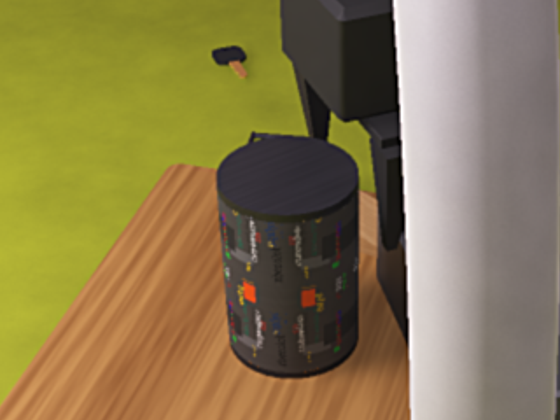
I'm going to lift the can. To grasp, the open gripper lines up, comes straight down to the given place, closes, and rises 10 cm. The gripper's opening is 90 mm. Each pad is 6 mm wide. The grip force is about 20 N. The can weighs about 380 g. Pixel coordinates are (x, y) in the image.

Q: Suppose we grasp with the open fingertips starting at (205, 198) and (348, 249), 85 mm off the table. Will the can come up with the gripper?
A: Yes.
